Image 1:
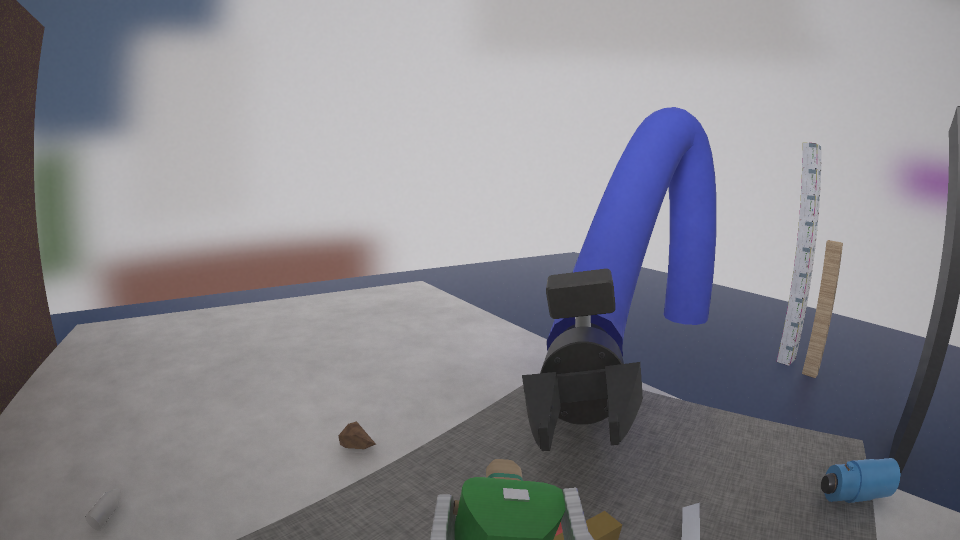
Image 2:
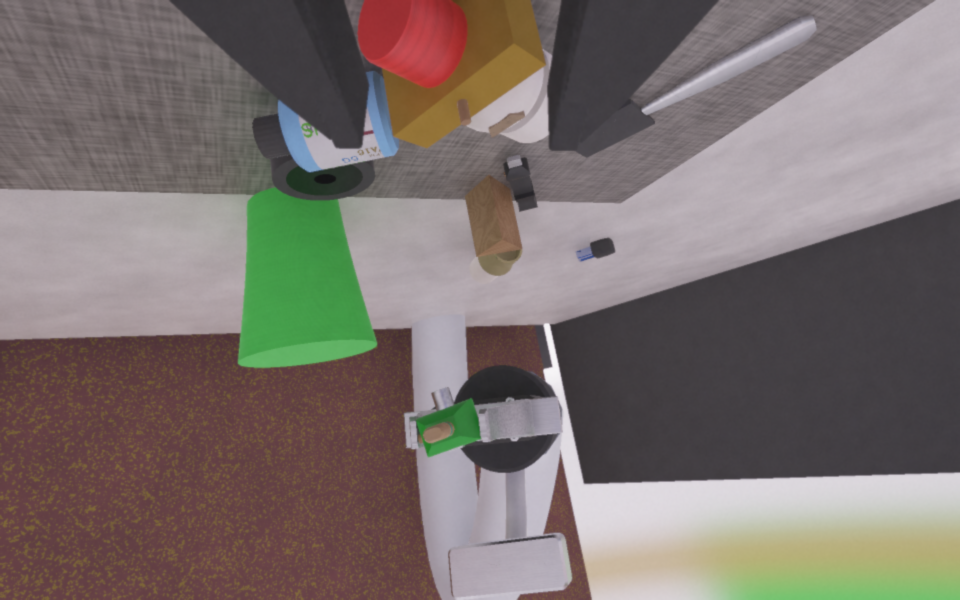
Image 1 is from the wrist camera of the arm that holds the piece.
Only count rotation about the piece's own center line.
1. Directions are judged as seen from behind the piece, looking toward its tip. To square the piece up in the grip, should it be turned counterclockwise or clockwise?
counterclockwise

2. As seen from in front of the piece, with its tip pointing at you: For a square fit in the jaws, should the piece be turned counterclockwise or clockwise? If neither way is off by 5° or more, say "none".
clockwise

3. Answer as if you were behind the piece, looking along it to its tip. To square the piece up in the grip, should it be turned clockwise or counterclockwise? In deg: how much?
13° counterclockwise

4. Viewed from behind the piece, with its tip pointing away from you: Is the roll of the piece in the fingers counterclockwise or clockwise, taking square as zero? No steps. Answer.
clockwise
